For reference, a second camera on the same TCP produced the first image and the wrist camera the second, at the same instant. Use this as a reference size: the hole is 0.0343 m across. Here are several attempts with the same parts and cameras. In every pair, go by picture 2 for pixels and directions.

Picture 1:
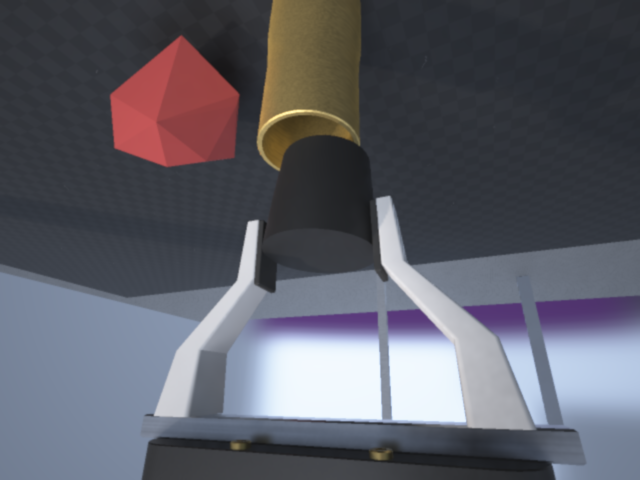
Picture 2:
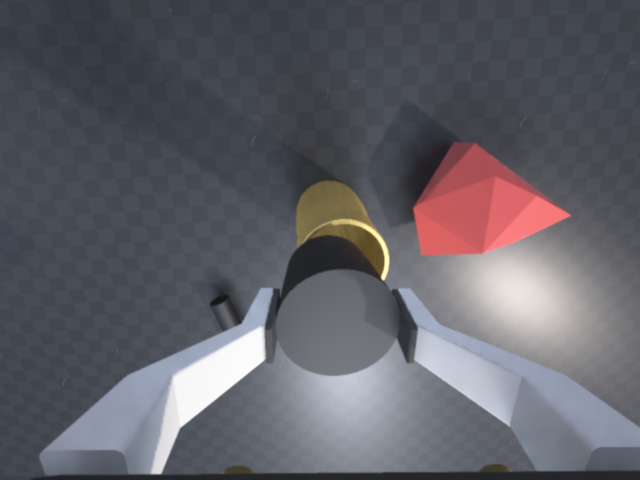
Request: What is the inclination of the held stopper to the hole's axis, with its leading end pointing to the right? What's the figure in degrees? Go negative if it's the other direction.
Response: -1
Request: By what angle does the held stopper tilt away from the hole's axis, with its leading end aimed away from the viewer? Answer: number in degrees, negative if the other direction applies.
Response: -1
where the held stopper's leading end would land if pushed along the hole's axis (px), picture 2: [325, 264]
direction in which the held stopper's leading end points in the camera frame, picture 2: [-0.08, -0.35, 0.93]

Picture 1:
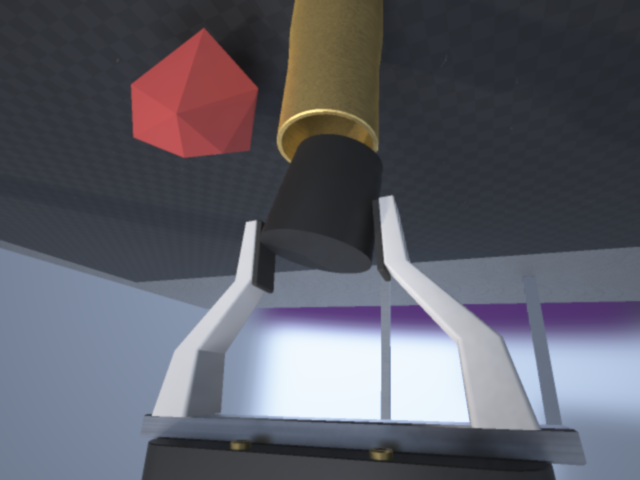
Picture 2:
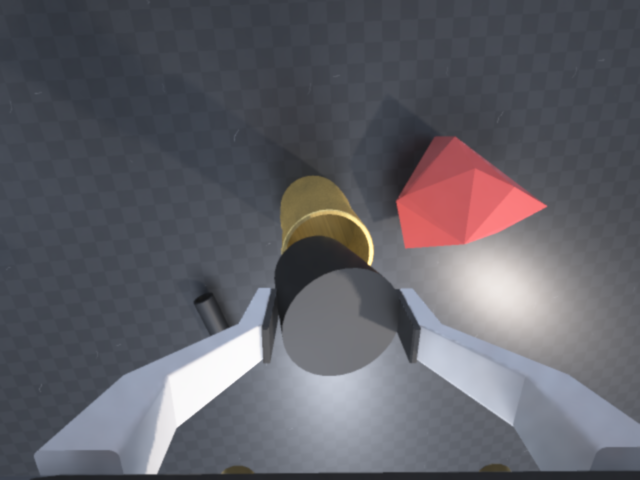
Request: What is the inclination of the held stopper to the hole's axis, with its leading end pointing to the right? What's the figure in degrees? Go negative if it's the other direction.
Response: -9
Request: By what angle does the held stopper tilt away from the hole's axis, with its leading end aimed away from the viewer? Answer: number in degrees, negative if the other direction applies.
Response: -4
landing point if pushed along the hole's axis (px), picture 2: [312, 262]
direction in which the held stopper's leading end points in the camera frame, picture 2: [-0.26, -0.34, 0.90]

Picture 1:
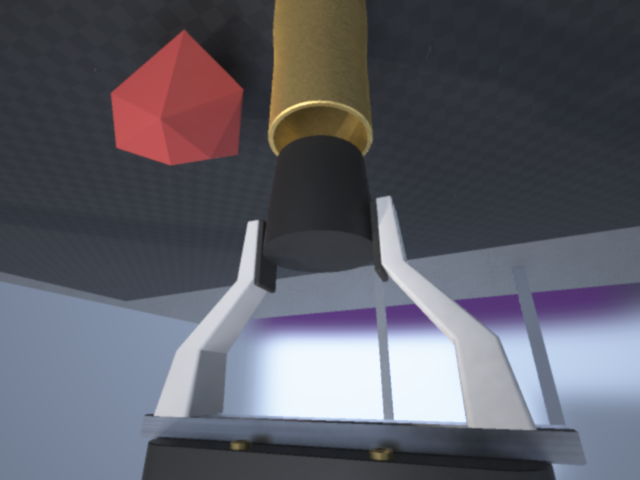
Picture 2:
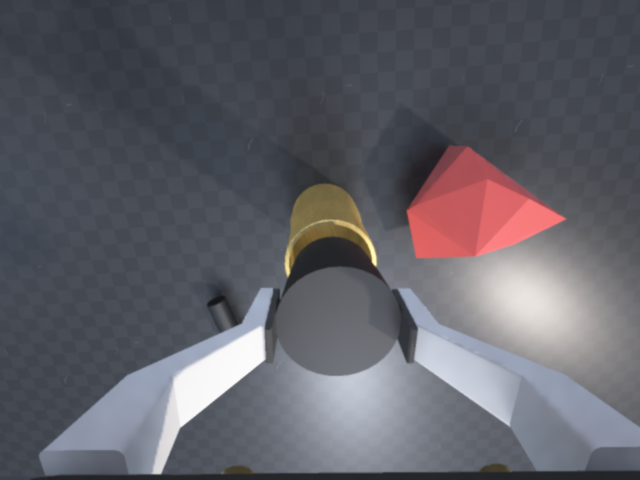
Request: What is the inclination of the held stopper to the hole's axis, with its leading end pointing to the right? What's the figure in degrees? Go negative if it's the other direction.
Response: 0
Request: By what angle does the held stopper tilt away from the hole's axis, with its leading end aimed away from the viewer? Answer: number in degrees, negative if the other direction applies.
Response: 0
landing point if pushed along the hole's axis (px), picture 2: [330, 264]
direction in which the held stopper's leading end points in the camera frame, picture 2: [-0.02, -0.32, 0.95]
